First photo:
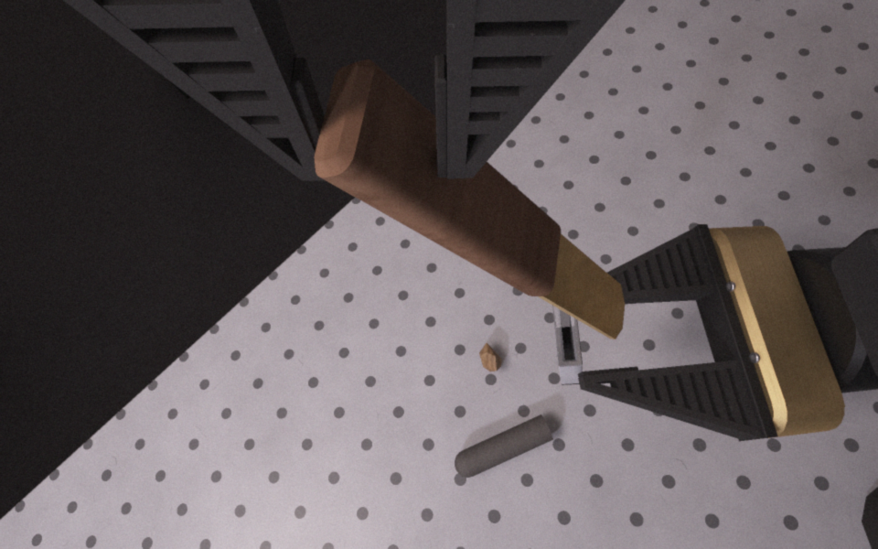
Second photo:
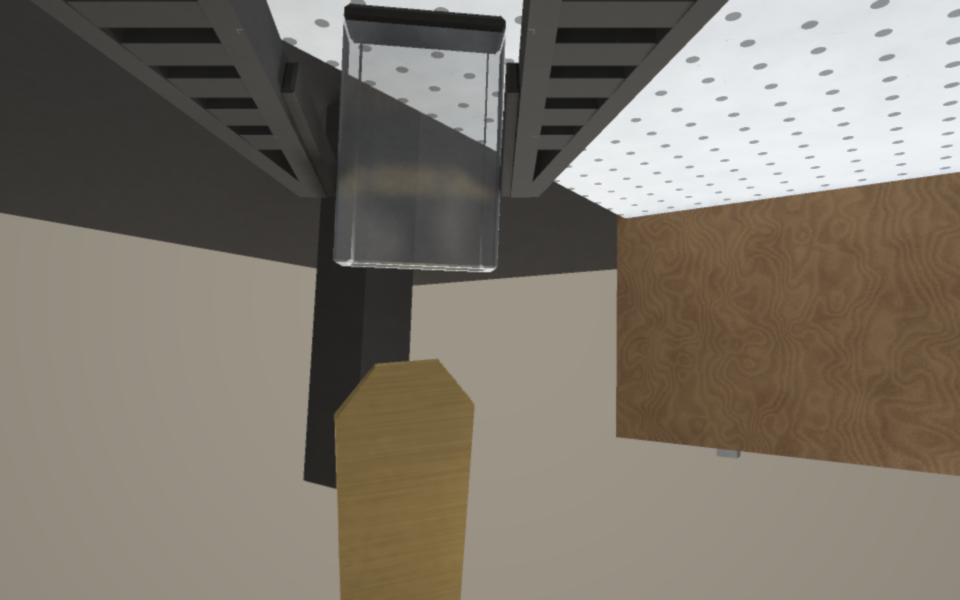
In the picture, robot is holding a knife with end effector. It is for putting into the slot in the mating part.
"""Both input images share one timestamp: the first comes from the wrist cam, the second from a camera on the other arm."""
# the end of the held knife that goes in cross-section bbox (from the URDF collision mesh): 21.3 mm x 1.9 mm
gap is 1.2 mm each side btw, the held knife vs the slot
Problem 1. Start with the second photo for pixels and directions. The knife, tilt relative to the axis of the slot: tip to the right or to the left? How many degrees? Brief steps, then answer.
Tip at (407, 362)
30 mm back along its center line: (403, 522)
If it were straight, that would be at (399, 567)
The difference has a component of 2.3 px to the right
At about 6.42 px/mm, that's 2.3 / 6.42 = 0.4 mm
Its back end leans asin(0.4 / 30) = 1° that way, so its tip points to the left
Final answer: left, 1°
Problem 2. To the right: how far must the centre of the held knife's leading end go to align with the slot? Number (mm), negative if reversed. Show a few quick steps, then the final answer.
Tip at (407, 362), slot at (416, 267)
Gap along the axis ≈ 15.9 mm
Pushed straight in, it lands at (411, 255)
Its miss has a component of 5.3 px to the left
Scale that way ≈ 6.0 px/mm
Offset = 5.3 / 6.0 = 0.9 mm
Final answer: +0.9
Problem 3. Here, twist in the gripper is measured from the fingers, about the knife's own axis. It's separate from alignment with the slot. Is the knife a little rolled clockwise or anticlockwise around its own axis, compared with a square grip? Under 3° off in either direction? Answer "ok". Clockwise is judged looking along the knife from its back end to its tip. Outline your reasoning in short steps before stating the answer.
Across its tip, its midline runs from (375, 365) to (438, 360)
Square in the fingers, that would run from (375, 361) to (439, 363)
So it's rolled about 13° clockwise
Final answer: clockwise
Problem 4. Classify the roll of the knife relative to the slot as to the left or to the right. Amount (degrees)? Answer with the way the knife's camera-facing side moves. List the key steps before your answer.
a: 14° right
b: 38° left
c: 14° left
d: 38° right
Across its tip, its midline runs from (375, 365) to (438, 360)
Matched to the slot, that would run from (375, 361) to (439, 363)
So it's rolled about 14° to the right
Final answer: a
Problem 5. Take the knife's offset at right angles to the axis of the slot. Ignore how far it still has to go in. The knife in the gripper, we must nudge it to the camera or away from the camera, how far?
Away from the camera, 21.5 mm.
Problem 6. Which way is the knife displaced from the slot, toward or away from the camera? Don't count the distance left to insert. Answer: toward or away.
toward
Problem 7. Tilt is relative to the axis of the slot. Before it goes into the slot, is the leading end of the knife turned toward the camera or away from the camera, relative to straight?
toward
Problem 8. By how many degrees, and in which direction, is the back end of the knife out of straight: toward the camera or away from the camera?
22°, away from the camera
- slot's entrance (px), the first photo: (567, 332)
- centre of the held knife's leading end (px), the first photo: (622, 316)
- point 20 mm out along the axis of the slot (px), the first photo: (566, 318)
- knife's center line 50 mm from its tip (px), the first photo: (572, 280)
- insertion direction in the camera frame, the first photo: [0.24, 0.36, 0.90]
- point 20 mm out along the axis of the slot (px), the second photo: (412, 374)
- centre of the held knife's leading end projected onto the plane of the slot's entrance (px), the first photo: (619, 327)
